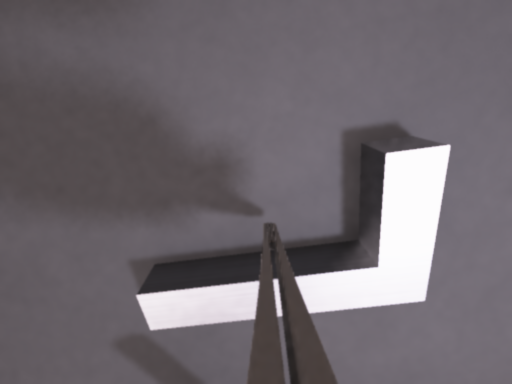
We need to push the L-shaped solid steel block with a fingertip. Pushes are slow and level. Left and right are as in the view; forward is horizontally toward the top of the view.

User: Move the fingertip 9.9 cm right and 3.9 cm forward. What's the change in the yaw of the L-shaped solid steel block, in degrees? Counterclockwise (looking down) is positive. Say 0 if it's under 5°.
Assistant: -17
